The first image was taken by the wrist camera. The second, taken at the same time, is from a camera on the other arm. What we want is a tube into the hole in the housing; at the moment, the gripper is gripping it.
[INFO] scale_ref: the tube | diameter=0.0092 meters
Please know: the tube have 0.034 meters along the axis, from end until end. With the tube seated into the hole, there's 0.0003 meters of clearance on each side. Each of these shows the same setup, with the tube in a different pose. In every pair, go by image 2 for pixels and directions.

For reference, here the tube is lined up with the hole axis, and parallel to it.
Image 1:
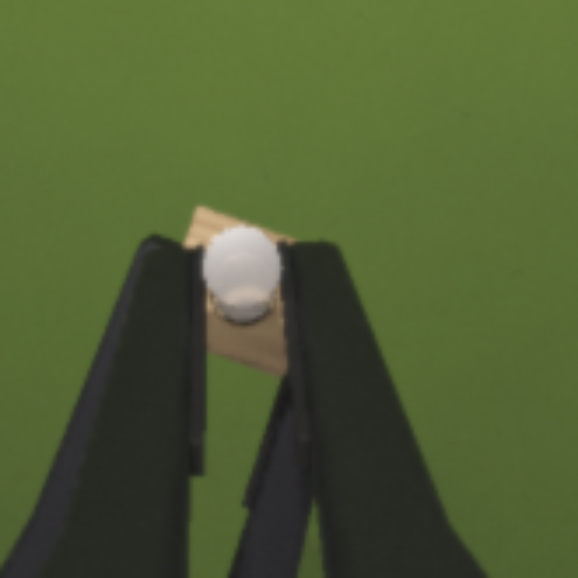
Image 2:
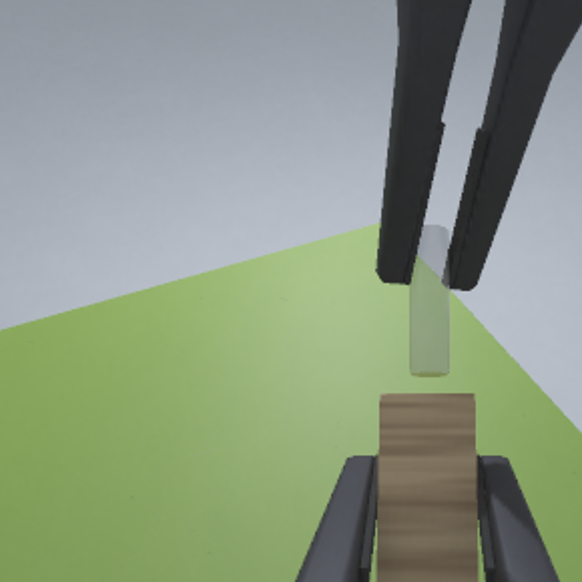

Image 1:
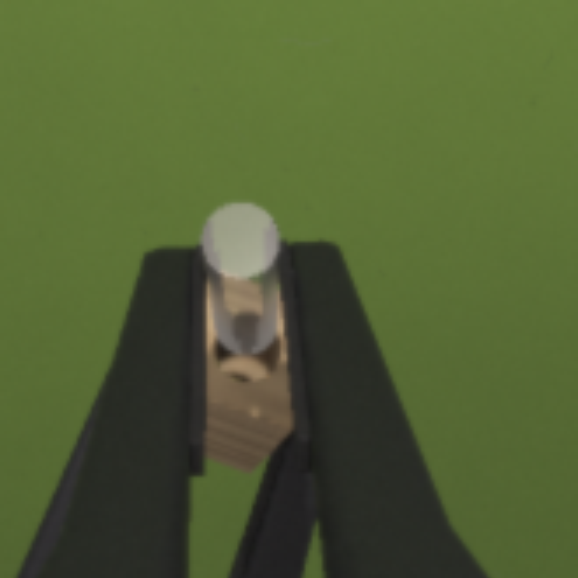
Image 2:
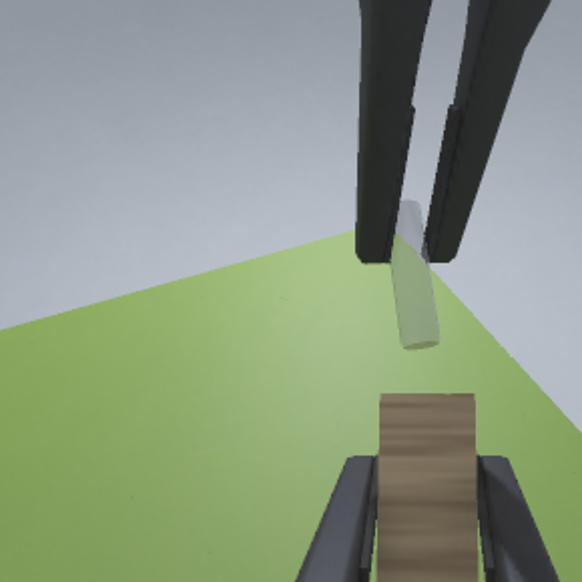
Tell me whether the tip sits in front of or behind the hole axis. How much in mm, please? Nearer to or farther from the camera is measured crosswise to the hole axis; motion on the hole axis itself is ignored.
0 mm
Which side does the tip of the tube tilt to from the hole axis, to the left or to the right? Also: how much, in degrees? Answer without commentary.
Right, 8°
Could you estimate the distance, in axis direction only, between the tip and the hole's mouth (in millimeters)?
12 mm

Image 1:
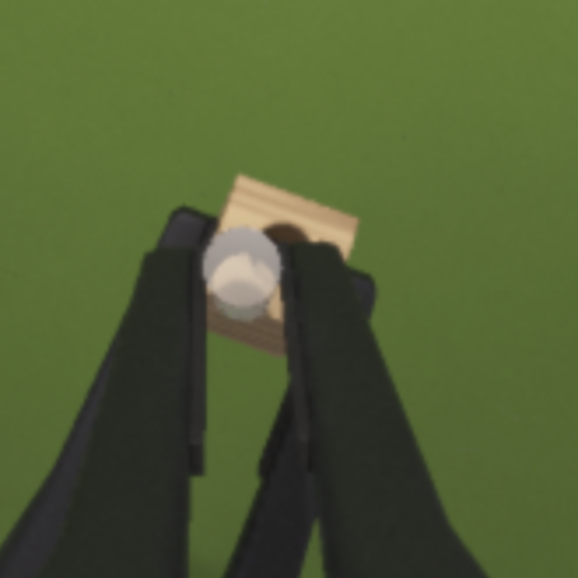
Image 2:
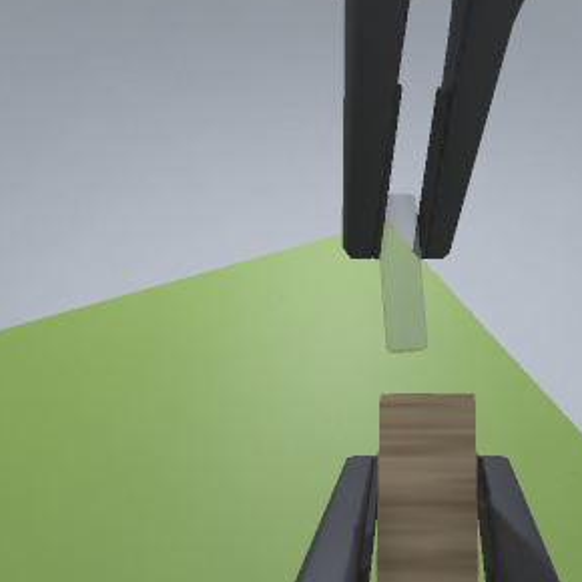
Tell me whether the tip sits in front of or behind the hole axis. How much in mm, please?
In front, 8 mm
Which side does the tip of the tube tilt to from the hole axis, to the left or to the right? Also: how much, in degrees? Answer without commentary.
Right, 5°
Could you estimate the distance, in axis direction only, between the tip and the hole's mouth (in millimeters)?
9 mm

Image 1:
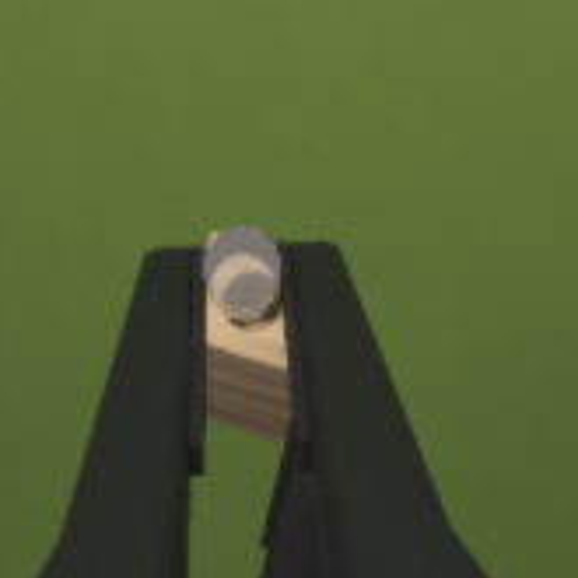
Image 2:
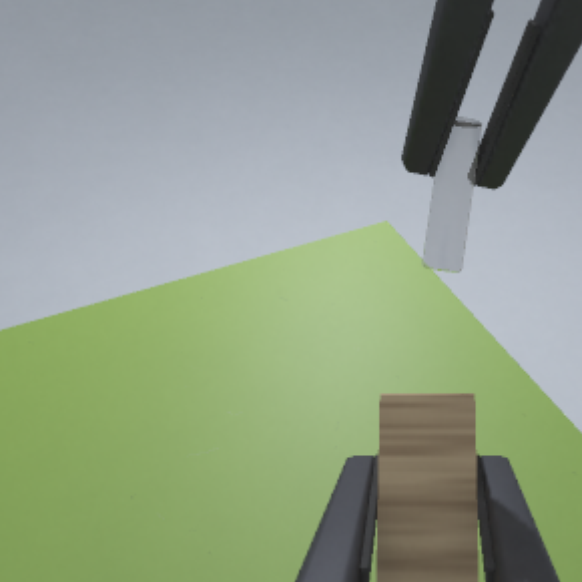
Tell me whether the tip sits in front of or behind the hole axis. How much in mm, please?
In front, 7 mm
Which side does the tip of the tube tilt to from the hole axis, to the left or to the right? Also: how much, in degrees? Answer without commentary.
Left, 8°
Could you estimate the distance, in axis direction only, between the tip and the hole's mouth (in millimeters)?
27 mm
